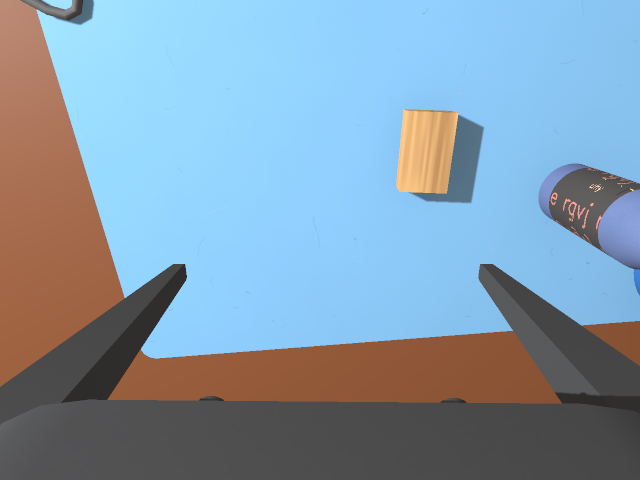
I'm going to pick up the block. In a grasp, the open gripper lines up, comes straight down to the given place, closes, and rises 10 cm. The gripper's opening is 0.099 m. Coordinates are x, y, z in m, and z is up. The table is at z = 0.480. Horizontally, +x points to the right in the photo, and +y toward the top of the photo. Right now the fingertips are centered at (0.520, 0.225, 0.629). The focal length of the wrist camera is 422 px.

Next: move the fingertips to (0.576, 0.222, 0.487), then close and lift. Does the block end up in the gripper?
Yes.

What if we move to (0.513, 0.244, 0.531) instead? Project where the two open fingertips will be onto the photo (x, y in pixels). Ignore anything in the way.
(227, 161) and (410, 160)

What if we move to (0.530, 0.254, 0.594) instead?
(232, 166) and (486, 164)

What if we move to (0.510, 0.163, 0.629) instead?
(178, 412) and (431, 414)

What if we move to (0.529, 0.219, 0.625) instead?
(216, 280) and (498, 280)
